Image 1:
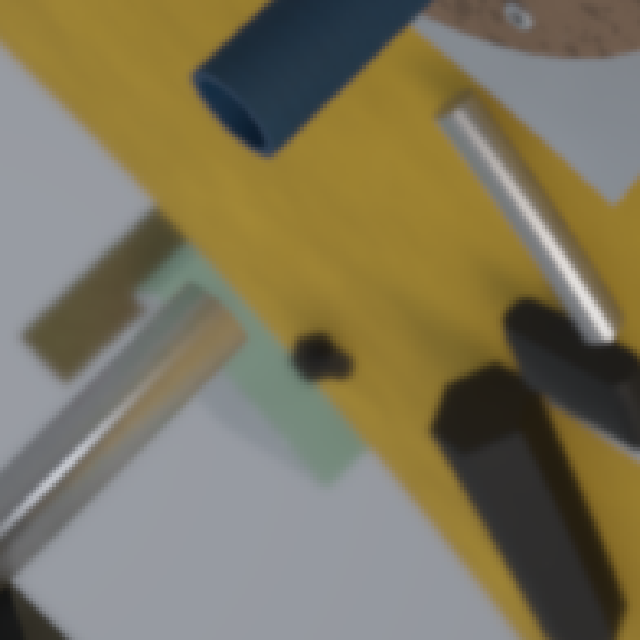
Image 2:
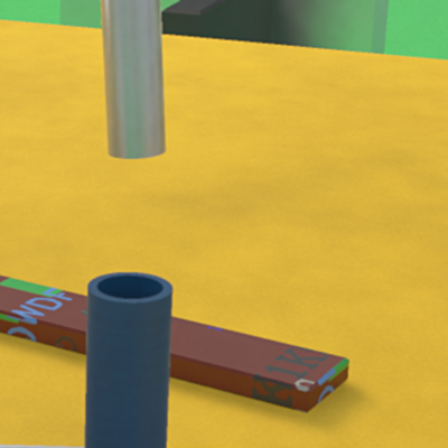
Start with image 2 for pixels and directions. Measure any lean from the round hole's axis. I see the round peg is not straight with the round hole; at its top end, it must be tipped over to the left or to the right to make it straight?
It must be tipped to the right.

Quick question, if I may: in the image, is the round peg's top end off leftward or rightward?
It is off 3.9° leftward.

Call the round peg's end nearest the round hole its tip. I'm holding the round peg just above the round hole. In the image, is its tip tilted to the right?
Yes

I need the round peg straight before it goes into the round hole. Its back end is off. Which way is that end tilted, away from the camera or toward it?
Away from the camera.

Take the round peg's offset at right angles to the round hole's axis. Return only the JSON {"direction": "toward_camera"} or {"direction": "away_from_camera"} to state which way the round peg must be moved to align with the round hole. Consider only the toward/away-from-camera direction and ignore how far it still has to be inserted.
{"direction": "toward_camera"}

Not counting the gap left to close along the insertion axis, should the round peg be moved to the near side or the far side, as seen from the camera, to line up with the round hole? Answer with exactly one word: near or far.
near

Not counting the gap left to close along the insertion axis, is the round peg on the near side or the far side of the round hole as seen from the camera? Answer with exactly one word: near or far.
far
